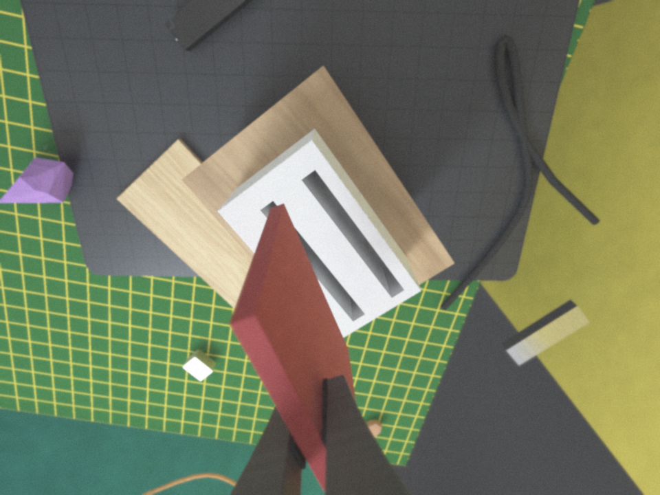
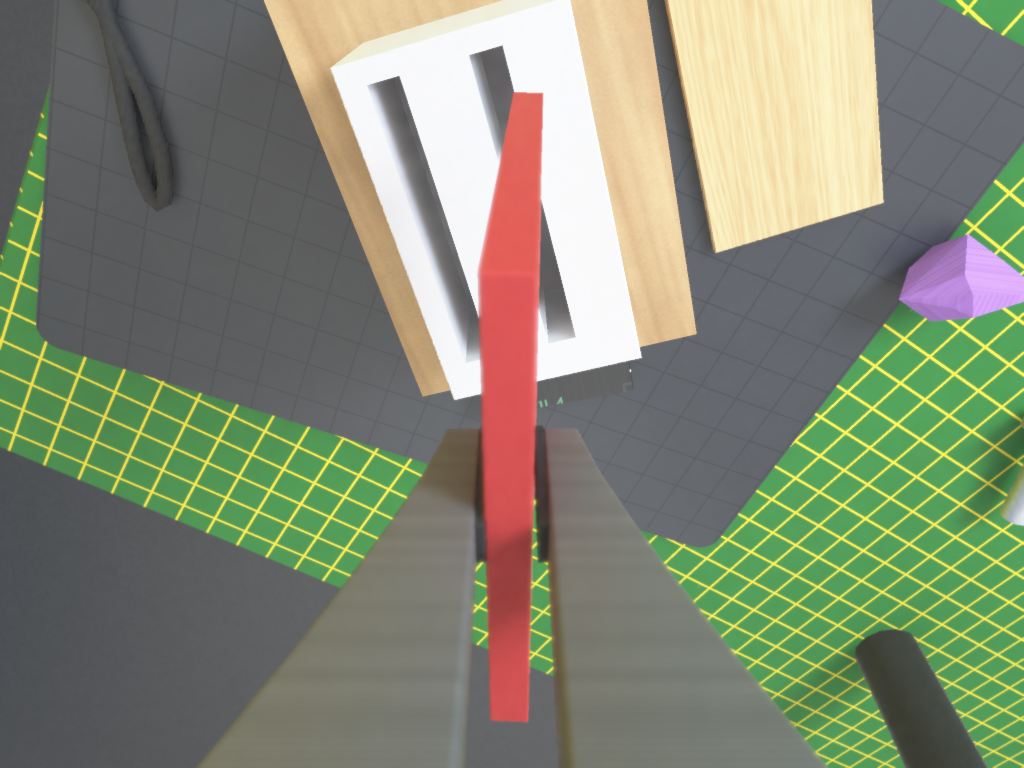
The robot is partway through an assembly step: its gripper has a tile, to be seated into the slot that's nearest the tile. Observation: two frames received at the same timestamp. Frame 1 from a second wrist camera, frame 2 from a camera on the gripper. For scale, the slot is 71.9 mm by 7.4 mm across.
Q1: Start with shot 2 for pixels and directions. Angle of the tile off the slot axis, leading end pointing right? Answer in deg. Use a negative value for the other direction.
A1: +3
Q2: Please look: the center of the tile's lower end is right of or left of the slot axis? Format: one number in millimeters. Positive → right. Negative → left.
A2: -1
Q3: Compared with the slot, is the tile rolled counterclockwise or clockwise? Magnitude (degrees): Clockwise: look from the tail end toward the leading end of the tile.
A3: 15° clockwise
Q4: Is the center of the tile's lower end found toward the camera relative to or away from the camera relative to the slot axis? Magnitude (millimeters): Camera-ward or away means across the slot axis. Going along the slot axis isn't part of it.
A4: 4 mm away
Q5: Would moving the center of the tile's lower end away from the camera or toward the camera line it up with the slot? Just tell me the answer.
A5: toward
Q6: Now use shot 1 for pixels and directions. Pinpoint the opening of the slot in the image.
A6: (315, 265)
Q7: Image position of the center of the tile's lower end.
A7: (312, 283)
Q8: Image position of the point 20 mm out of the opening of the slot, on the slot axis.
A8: (314, 285)
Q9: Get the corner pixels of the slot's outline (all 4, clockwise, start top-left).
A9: (260, 210), (273, 200), (365, 314), (353, 321)
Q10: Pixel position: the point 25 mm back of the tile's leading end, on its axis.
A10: (312, 316)
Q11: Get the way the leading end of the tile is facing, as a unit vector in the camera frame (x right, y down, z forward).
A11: [-0.05, -0.36, 0.93]
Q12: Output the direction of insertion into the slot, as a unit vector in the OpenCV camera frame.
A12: [-0.01, -0.39, 0.92]
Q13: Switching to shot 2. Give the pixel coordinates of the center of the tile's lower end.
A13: (526, 269)
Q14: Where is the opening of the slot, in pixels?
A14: (528, 211)
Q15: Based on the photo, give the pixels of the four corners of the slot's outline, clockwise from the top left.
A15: (468, 55), (502, 45), (576, 337), (548, 343)
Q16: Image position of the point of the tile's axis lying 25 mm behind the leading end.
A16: (522, 326)
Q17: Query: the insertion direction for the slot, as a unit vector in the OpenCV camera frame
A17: [0.00, -0.54, 0.84]
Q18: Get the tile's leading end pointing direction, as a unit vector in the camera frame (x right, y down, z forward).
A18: [0.04, -0.55, 0.84]
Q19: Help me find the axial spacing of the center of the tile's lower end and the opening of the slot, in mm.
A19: 25
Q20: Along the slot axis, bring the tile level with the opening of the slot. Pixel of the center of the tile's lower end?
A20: (524, 226)
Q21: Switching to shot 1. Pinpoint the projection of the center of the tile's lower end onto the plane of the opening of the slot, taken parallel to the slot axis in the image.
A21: (314, 257)
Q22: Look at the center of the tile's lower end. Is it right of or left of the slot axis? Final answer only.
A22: left
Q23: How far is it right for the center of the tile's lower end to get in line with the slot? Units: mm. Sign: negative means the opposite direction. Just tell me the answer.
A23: +1
